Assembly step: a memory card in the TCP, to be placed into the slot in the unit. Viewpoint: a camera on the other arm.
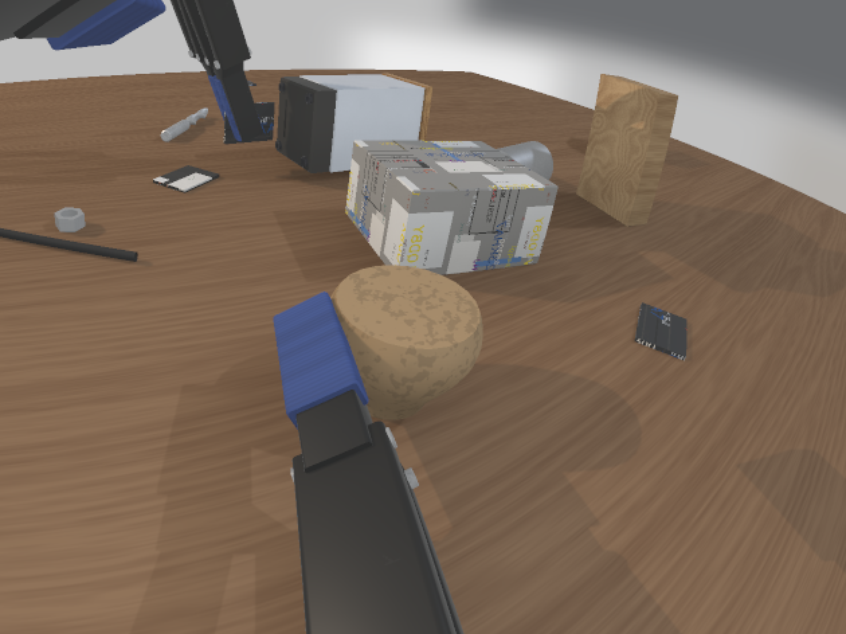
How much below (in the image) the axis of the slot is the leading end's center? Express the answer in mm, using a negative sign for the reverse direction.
1
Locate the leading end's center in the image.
(273, 121)
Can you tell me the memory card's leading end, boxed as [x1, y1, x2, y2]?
[271, 101, 275, 140]
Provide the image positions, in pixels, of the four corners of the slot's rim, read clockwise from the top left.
(285, 99), (287, 100), (285, 137), (283, 136)
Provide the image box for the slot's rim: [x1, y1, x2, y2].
[283, 99, 287, 137]
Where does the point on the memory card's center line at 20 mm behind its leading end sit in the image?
(243, 123)
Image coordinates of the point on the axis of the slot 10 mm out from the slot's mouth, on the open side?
(270, 119)
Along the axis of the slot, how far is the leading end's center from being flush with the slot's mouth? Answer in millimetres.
8 mm
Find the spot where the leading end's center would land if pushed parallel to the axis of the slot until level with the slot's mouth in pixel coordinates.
(285, 120)
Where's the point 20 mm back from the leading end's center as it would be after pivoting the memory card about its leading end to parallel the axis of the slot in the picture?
(243, 123)
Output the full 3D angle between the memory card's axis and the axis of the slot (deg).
0.0
